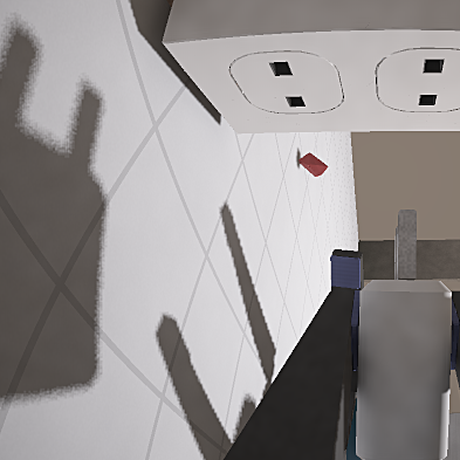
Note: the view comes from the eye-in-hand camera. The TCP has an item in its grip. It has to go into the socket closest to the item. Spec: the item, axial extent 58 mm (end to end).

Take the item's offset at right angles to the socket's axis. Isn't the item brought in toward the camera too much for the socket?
Yes
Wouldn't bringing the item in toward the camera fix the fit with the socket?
No
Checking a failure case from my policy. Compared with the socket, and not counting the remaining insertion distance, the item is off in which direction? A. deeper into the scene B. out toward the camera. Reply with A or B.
B
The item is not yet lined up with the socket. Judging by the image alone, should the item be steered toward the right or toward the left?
Toward the right
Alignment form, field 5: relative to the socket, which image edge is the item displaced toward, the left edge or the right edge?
Left edge
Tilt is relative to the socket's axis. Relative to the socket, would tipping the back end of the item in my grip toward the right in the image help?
Yes
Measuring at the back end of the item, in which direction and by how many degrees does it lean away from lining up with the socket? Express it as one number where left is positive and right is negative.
+2°
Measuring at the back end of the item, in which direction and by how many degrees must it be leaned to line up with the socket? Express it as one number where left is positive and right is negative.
-2°
